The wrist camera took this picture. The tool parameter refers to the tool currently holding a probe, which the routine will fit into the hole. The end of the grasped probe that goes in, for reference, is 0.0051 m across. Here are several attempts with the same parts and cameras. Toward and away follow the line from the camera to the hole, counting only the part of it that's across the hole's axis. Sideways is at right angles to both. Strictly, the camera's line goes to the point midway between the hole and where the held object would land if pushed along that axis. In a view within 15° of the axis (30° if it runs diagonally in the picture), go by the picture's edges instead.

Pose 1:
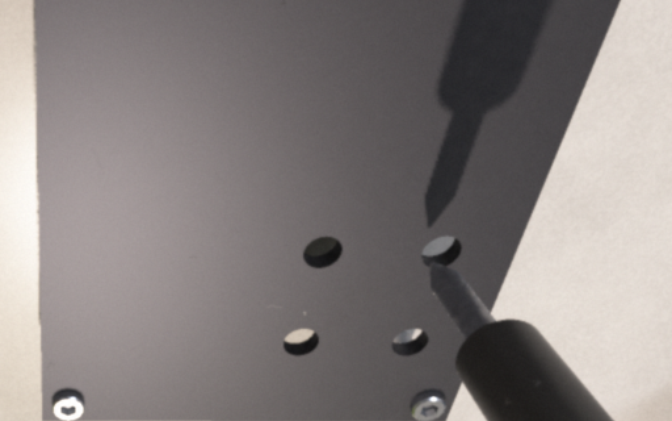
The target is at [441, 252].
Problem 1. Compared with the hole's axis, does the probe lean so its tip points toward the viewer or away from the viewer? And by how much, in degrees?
9.5° away
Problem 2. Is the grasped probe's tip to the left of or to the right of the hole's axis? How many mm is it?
2.2 mm left
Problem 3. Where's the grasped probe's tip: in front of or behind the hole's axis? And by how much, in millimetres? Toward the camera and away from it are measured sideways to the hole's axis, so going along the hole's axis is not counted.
3.8 mm in front
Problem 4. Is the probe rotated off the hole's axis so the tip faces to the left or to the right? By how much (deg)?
4.6° left
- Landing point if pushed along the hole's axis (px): [422, 243]
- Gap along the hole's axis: 5.9 mm

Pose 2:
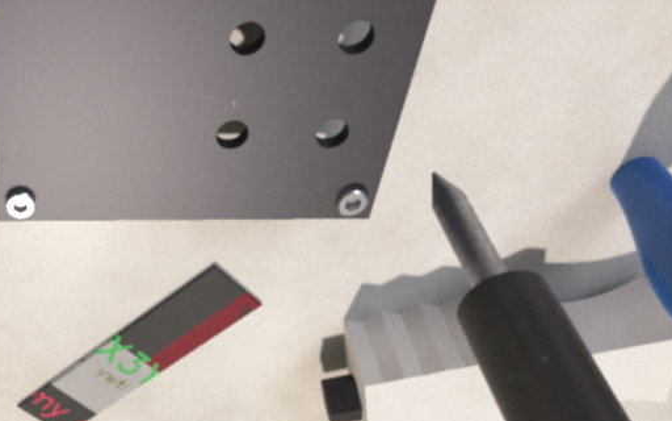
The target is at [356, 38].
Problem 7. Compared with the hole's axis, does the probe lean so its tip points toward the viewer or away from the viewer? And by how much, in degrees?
0.6° toward
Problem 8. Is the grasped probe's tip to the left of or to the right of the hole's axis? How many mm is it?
1.4 mm right
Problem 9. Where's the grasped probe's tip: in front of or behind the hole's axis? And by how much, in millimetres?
1.3 mm behind
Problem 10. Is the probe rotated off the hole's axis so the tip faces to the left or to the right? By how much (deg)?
0.7° left
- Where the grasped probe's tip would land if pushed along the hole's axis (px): [366, 39]
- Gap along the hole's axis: 45.2 mm

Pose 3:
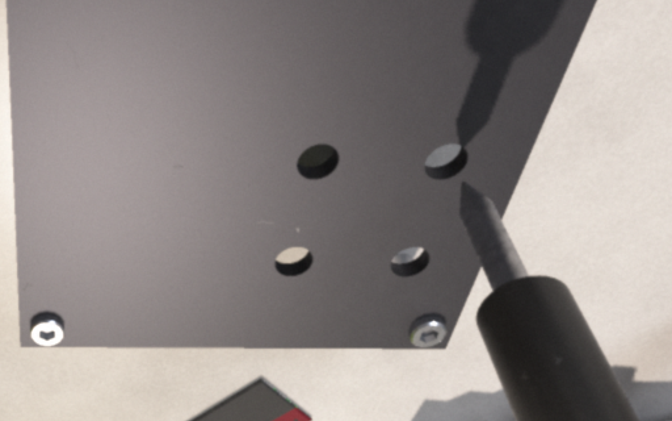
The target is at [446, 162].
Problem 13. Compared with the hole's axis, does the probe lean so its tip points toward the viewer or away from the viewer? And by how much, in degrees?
2.2° away
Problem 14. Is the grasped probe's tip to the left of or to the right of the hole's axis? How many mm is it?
0.9 mm right
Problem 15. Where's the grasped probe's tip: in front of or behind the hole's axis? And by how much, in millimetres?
1.3 mm behind
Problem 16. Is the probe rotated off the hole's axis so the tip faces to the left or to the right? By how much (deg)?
1.2° right
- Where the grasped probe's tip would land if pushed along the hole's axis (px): [454, 164]
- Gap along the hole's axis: 5.3 mm

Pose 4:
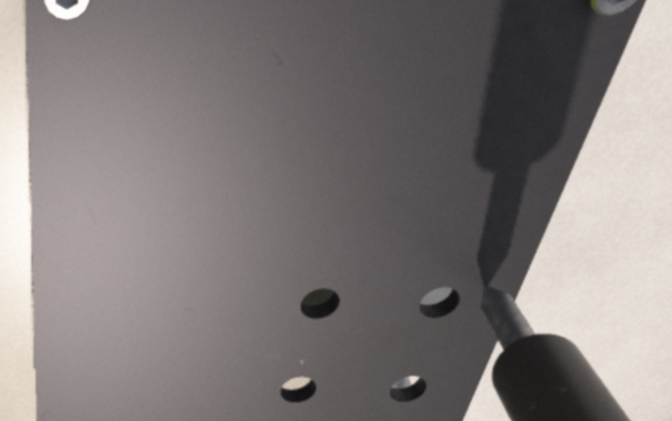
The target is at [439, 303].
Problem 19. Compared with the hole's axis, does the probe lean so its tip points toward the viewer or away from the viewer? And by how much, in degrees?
17.4° away
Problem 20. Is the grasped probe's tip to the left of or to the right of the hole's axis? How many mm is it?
7.8 mm right
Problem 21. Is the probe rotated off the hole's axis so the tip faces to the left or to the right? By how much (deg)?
0.0°
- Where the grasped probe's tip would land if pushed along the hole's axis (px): [485, 286]
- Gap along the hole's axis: 0.3 mm

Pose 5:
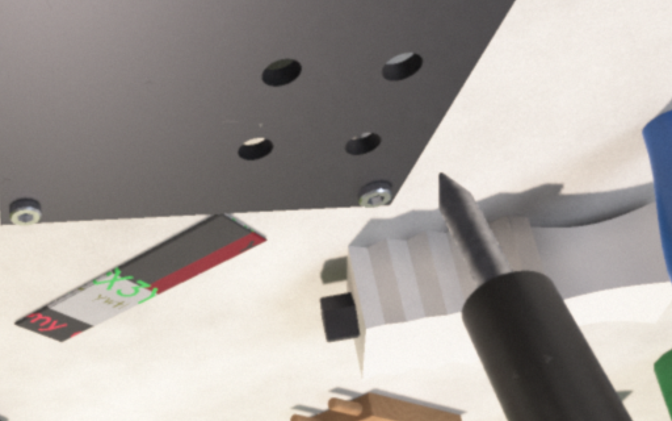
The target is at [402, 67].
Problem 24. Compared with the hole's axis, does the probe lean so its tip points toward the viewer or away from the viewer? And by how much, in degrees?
19.1° away
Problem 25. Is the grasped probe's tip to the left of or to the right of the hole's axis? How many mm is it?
1.4 mm right
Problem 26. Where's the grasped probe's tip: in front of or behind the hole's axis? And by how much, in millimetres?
2.4 mm in front
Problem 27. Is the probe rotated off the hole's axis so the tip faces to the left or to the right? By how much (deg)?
6.7° left
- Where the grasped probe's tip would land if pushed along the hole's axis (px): [408, 55]
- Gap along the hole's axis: 24.4 mm

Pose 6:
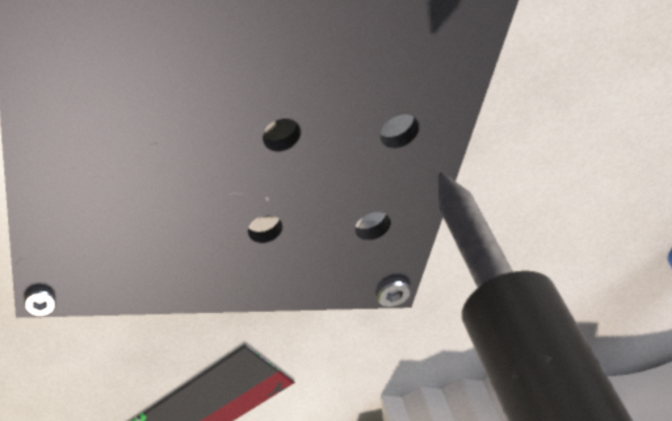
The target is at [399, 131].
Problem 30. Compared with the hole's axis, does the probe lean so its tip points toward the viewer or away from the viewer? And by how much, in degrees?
0.0°
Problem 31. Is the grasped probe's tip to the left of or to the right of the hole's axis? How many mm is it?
2.8 mm right
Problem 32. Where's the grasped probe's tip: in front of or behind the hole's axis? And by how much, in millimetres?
4.3 mm in front
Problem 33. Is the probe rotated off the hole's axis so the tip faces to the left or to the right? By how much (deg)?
0.0°
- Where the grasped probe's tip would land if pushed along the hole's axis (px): [406, 106]
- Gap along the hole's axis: 20.7 mm

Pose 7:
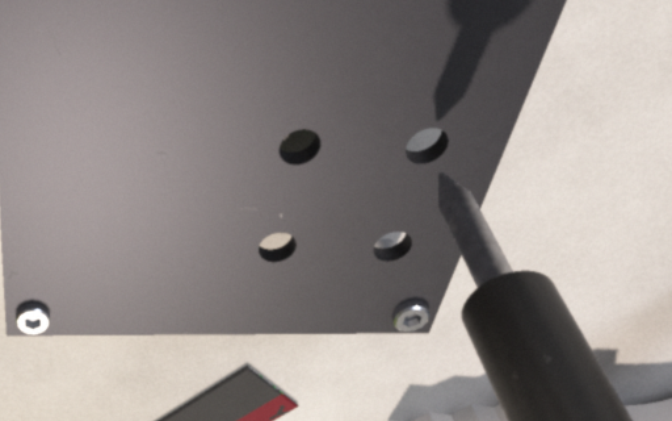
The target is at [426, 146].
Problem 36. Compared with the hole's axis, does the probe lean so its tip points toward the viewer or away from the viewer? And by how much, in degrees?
0.0°
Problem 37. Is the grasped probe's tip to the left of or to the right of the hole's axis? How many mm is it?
0.0 mm
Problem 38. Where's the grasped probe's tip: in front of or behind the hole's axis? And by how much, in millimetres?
0.0 mm
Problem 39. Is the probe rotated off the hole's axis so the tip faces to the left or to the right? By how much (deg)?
0.0°
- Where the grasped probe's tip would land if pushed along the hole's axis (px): [426, 146]
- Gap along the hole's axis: 8.0 mm

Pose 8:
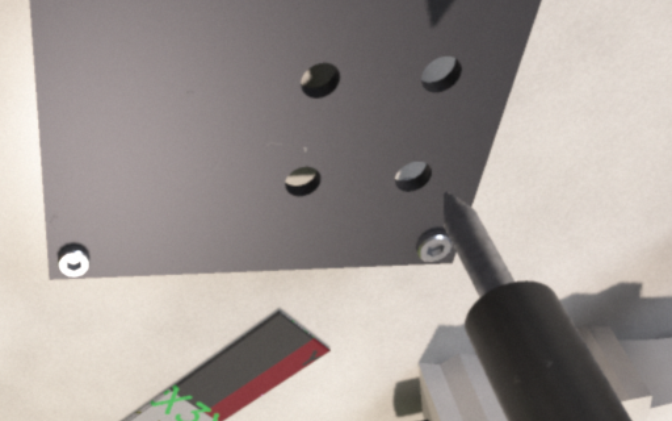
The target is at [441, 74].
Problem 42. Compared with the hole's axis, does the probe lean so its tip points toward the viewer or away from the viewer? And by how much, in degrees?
2.7° away
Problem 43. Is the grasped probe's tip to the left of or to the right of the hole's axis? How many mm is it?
8.0 mm left
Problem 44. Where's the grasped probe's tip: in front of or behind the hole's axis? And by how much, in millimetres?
3.0 mm behind
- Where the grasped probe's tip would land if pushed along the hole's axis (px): [404, 112]
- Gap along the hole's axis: 25.4 mm
